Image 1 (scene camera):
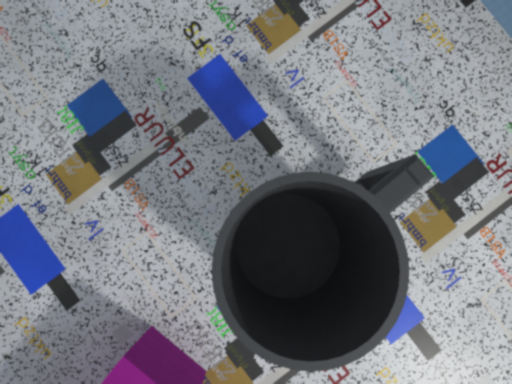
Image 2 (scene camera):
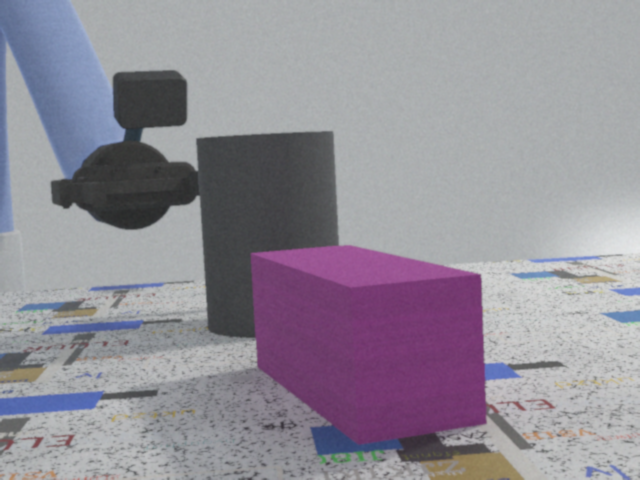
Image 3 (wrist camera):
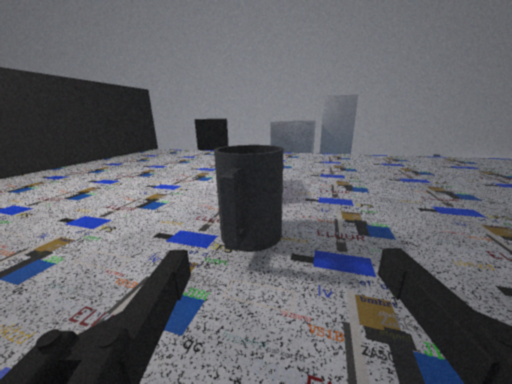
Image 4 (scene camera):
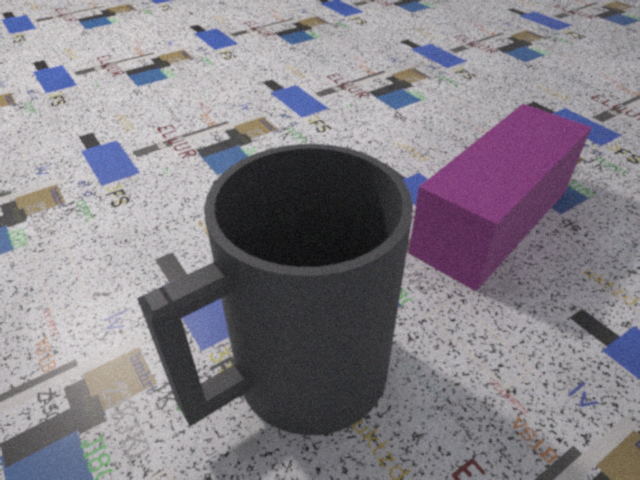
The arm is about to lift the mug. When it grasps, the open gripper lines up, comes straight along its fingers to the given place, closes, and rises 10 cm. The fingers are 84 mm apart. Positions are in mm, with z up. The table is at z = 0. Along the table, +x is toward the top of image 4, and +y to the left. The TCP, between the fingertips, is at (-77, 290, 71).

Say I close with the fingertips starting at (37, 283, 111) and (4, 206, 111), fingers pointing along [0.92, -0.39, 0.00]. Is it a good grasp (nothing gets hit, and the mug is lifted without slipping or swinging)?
No
